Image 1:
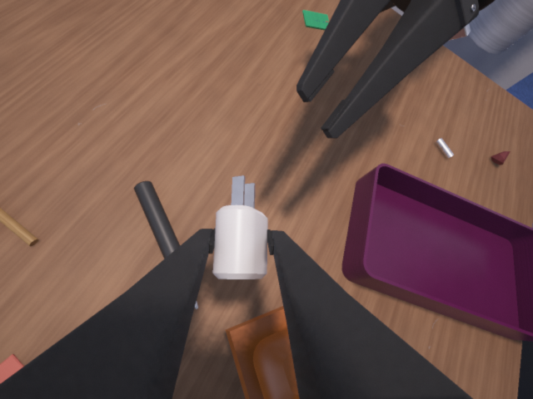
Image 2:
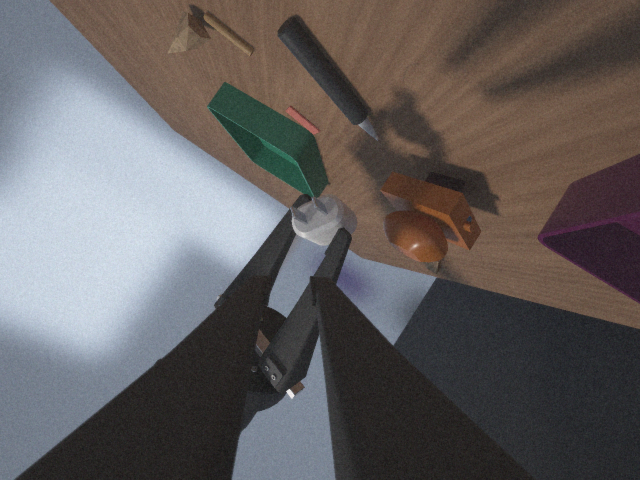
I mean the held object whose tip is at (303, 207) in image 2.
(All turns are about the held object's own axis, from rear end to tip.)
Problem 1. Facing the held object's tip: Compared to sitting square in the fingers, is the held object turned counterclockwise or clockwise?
clockwise
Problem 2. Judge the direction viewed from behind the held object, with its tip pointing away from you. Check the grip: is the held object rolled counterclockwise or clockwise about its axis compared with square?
counterclockwise
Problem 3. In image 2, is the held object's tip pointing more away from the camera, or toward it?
toward
